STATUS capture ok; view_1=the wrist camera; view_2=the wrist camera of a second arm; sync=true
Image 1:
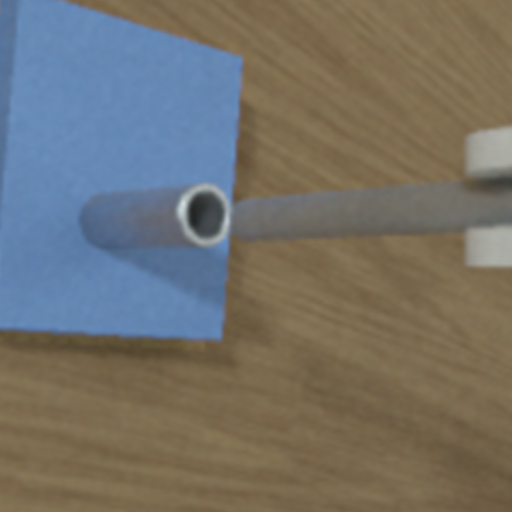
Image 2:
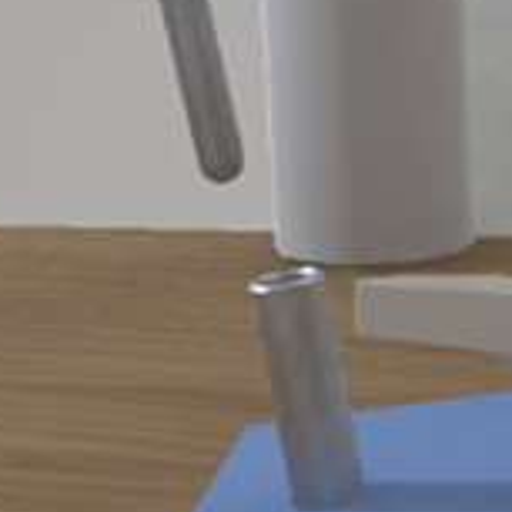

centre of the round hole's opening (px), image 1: (207, 215)
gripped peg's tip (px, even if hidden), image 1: (237, 221)
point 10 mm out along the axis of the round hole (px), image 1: (239, 213)
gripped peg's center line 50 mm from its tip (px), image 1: (448, 207)
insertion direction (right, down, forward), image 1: [-0.73, 0.00, 0.68]
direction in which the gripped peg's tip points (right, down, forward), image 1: [-0.71, 0.00, 0.71]
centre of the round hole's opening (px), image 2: (286, 277)
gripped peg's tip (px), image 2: (226, 182)
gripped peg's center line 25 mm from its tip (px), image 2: (189, 26)
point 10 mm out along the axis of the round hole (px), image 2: (274, 216)
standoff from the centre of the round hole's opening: 16.9 mm
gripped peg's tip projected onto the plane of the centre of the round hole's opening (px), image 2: (247, 286)
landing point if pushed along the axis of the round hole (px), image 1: (181, 224)
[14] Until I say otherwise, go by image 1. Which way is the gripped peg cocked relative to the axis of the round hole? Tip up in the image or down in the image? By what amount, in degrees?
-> 0 deg
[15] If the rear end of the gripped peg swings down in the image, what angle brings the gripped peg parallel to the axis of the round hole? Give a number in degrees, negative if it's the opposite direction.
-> 0
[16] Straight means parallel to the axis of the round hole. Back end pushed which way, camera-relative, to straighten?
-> Away from the camera.
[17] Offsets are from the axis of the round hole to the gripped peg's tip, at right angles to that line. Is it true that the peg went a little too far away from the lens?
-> No
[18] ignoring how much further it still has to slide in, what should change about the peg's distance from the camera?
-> make it farther
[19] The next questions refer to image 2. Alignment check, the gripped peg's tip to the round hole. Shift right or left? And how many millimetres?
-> right, 6.3 mm
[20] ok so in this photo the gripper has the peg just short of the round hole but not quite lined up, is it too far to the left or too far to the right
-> too far to the left
